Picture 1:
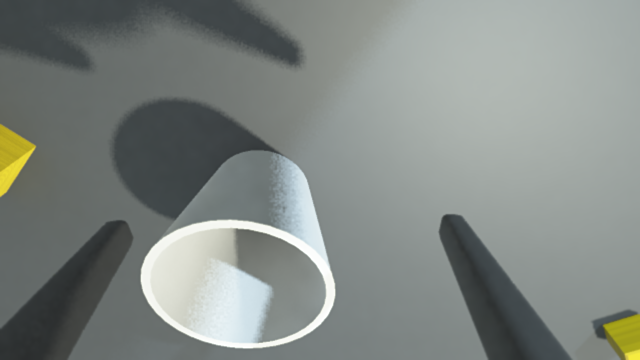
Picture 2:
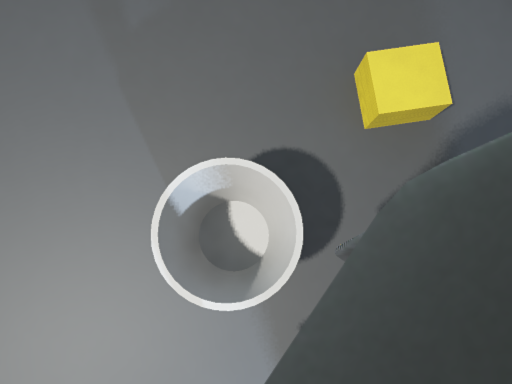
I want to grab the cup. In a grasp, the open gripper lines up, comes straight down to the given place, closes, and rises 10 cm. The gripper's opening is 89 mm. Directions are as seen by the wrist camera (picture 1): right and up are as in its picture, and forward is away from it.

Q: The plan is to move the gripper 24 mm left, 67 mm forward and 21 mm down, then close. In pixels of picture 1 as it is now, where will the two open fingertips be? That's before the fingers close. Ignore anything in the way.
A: [155, 254] and [342, 250]

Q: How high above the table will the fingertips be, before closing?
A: 48 mm

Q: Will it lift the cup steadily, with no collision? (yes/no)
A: yes

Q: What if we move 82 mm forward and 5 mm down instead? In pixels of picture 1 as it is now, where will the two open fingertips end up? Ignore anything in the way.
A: [215, 217] and [386, 214]

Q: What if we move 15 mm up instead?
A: [130, 178] and [440, 172]
